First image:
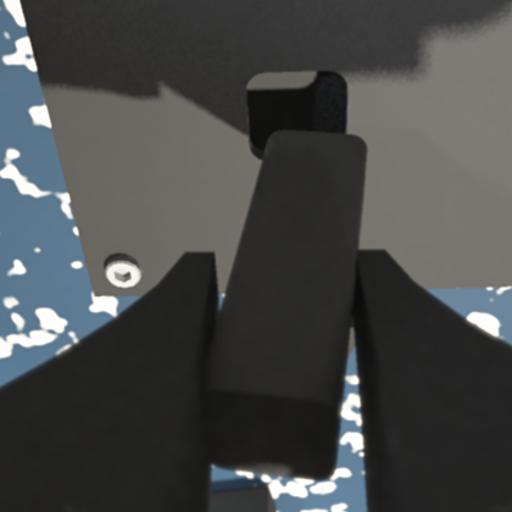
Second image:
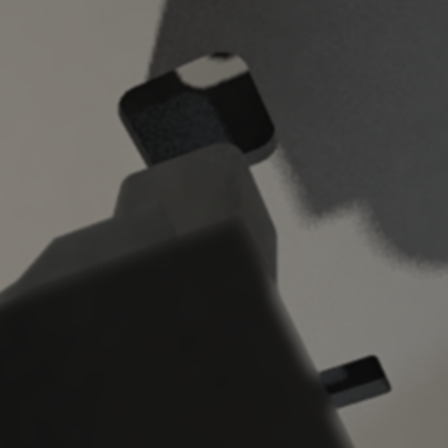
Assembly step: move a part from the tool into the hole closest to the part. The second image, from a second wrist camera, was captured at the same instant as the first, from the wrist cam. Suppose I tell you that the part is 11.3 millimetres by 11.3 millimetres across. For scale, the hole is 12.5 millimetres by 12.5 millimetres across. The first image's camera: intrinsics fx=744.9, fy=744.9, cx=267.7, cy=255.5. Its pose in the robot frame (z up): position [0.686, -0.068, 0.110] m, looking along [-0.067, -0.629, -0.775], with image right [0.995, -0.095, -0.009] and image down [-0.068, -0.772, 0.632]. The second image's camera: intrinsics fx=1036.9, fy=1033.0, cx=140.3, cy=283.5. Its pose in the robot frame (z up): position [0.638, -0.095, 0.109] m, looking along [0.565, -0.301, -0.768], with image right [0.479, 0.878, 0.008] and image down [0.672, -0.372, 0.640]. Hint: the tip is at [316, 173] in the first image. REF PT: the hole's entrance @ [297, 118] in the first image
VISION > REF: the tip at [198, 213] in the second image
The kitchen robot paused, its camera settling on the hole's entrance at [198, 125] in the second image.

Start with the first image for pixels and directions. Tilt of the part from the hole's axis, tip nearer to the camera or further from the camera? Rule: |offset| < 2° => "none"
nearer
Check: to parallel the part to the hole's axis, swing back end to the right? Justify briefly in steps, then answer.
Tip at [316, 173]
30 mm back along its center line: [278, 377]
If it were straight, that would be at [331, 367]
The difference has a component of 53.6 px to the left
At about 11.73 px/mm, that's 53.6 / 11.73 = 4.6 mm
Its back end leans asin(4.6 / 30) = 9° that way, so its tip points to the right
Final answer: yes
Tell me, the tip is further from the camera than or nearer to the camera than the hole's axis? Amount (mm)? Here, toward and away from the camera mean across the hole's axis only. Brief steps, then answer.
The first image: tip at [316, 173], hole at [297, 118]
The second image: tip at [198, 213], hole at [198, 125]
Let g be the gap along the axis, d the offset away from the first image's camera, and s the offset to the right in the first image
s ≈ 1.9 mm
In the first image it looks 6.4 mm out along the axis: 0.48 g + 0.88 d - 0.02 s = 6.4
In the second image it looks -0.8 mm across the axis (right is positive): -0.93 d + 0.36 s = -0.8
Solving: g = 10.5 mm, d = 1.6 mm
Final answer: further, 1.6 mm
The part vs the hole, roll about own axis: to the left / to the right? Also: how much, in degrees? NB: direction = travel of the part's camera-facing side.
right, 1°
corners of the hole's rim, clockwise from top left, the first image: [244, 73], [348, 70], [346, 159], [250, 162]
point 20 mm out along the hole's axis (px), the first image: [301, 211]
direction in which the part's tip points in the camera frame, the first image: [0.16, -0.67, 0.73]
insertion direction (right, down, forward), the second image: [-0.01, -0.64, 0.77]
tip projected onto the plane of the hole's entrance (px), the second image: [192, 148]
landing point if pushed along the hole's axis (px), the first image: [313, 128]
